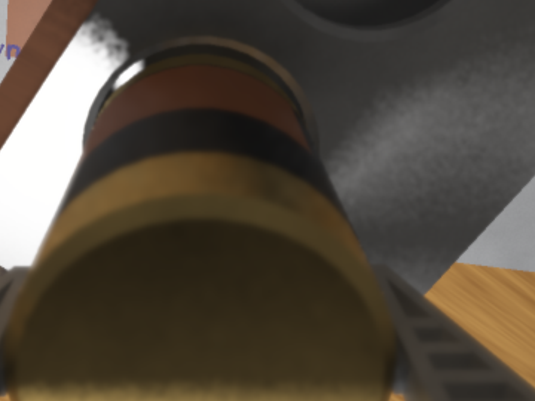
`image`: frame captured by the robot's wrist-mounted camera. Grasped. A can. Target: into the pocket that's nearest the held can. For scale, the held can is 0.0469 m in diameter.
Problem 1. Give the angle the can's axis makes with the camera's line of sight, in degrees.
21°
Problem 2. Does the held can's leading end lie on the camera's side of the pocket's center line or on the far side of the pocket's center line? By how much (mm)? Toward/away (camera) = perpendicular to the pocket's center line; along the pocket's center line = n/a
0 mm
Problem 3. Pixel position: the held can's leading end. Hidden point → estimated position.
(199, 159)
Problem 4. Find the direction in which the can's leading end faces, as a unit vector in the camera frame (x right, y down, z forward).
[-0.01, -0.33, 0.94]
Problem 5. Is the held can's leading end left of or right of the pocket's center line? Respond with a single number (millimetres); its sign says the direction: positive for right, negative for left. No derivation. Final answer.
0
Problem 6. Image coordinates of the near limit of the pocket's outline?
(200, 45)
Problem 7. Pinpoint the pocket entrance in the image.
(200, 154)
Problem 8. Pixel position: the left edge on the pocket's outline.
(90, 154)
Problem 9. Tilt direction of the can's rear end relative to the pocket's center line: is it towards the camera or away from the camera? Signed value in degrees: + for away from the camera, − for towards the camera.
0
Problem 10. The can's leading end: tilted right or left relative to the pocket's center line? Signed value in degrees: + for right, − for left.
0
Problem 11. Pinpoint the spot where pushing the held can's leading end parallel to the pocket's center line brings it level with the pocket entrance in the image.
(199, 152)
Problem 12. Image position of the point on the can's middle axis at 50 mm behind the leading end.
(200, 284)
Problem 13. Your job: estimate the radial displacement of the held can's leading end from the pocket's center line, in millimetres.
1 mm
